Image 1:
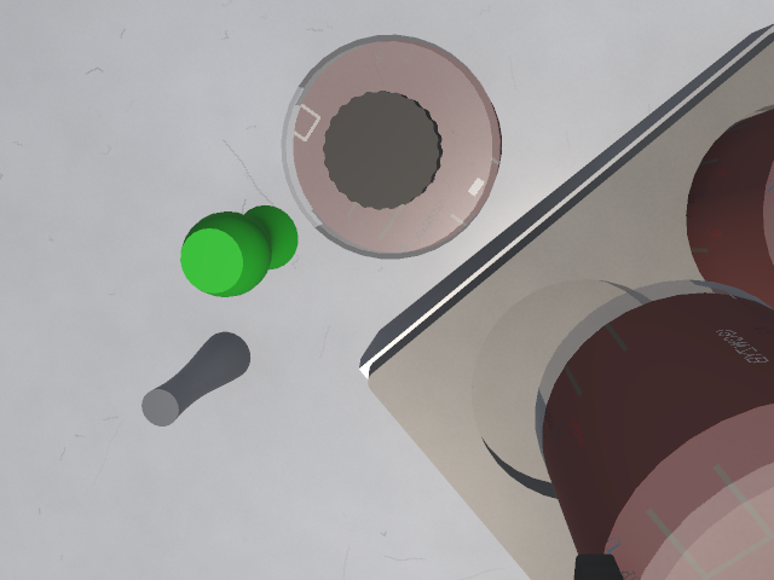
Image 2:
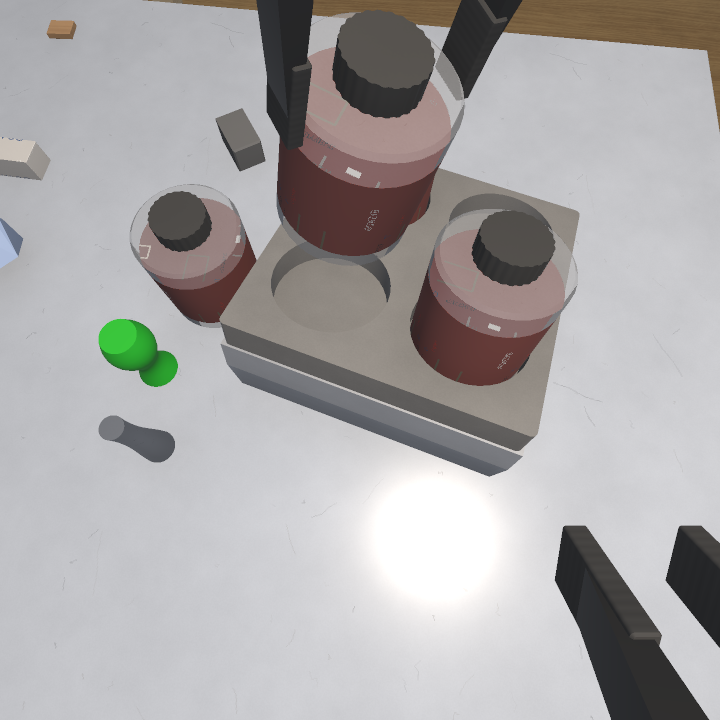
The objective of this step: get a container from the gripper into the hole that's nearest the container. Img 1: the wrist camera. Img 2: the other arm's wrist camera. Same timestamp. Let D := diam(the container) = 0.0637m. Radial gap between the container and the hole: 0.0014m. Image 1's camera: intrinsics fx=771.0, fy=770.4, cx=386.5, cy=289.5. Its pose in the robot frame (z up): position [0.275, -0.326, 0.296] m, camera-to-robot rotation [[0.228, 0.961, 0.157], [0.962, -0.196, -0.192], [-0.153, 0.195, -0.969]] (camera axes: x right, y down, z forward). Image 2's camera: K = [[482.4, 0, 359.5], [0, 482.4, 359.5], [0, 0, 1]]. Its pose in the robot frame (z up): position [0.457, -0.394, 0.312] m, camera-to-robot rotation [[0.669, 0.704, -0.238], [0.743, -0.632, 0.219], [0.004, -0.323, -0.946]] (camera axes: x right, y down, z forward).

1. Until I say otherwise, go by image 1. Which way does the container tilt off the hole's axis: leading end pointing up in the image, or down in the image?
up
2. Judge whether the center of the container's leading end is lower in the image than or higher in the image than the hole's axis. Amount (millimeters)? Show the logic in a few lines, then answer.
Leading end at (668, 406), hole at (584, 391)
Gap along the axis ≈ 45.8 mm
Pushed straight in, it lands at (611, 372)
Its miss has a component of 18.8 px up in the image
Scale that way ≈ 3.35 px/mm
Offset = 18.8 / 3.35 = 5.6 mm
So: higher, 5.6 mm
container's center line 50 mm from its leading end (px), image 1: (768, 536)
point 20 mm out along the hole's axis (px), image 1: (603, 406)
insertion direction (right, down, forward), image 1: [-0.01, -0.06, 1.00]
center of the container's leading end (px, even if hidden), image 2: (342, 208)
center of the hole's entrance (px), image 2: (331, 282)
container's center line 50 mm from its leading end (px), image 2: (363, 133)
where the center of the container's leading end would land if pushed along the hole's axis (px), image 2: (339, 270)
